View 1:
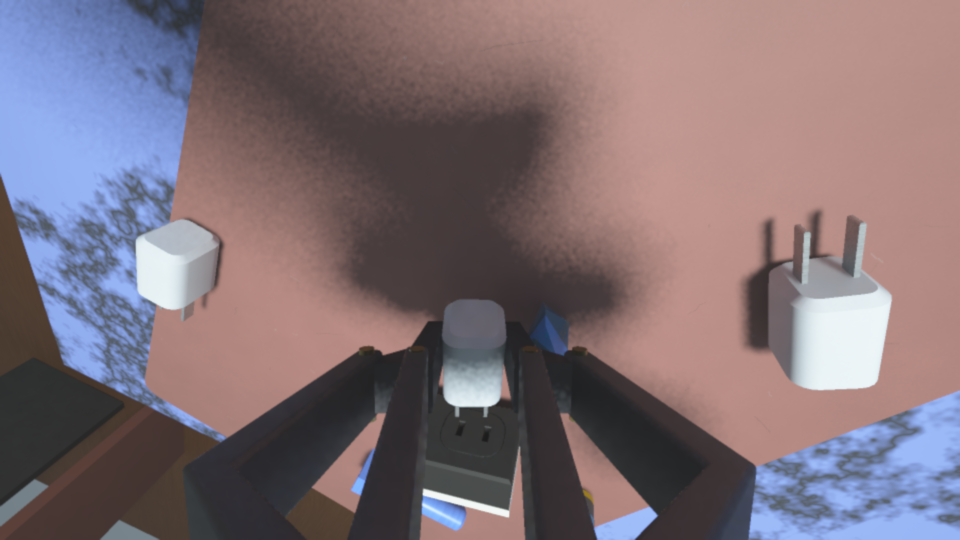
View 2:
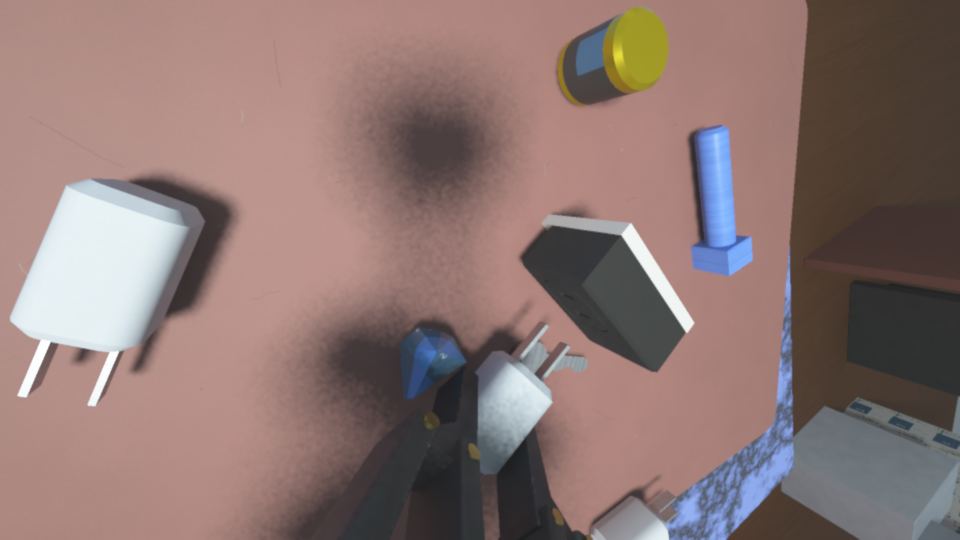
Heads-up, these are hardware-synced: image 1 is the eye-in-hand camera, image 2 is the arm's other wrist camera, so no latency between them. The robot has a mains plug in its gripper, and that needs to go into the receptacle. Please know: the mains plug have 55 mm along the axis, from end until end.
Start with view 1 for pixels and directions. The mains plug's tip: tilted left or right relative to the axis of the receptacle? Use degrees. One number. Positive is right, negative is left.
-1
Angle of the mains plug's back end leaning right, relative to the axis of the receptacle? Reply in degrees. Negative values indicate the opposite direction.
1
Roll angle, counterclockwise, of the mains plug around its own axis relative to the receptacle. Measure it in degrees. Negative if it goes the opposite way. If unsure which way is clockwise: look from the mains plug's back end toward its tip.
14
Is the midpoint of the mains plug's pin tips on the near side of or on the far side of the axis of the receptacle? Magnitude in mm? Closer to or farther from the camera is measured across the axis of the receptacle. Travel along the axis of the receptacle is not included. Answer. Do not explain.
0.5 mm to the far side
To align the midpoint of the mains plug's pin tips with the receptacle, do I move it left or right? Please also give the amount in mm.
0.9 mm right
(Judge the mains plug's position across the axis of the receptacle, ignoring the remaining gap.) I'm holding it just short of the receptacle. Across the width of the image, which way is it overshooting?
To the left.
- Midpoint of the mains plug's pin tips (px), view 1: (471, 411)
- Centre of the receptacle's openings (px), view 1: (473, 431)
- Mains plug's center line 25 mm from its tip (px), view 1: (472, 373)
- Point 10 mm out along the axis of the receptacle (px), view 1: (473, 417)
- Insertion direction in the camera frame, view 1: [-0.01, 0.85, 0.52]
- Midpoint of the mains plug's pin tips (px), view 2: (555, 333)
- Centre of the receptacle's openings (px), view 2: (575, 306)
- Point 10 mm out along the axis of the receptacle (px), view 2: (559, 325)
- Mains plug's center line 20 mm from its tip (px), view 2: (523, 373)
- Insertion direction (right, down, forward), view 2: [0.65, -0.75, 0.16]
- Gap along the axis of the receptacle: 13.6 mm
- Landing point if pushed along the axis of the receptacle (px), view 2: (575, 307)
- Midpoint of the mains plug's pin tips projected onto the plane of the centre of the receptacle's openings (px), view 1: (471, 430)
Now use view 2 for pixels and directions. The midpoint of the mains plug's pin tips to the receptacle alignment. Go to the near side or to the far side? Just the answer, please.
Near side
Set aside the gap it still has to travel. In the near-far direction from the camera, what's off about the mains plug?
It's too far from the camera.
